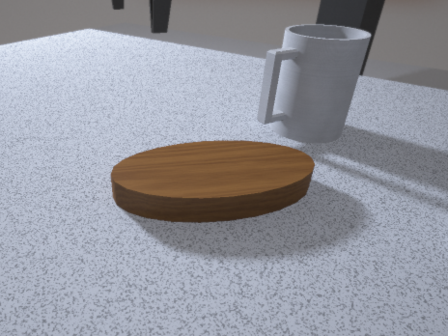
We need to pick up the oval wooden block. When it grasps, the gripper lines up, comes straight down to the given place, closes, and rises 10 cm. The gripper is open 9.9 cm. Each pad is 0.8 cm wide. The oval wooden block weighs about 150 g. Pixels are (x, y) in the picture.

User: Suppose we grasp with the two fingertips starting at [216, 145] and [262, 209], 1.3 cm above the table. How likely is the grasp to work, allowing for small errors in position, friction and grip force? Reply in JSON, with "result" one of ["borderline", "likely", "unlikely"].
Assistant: {"result": "likely"}
